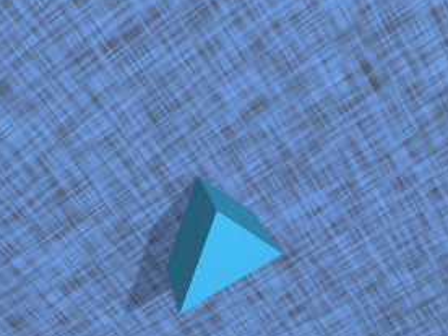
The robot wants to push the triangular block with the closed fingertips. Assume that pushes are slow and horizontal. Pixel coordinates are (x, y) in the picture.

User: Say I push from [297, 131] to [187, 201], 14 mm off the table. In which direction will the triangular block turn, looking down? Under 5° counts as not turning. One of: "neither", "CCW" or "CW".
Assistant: CCW
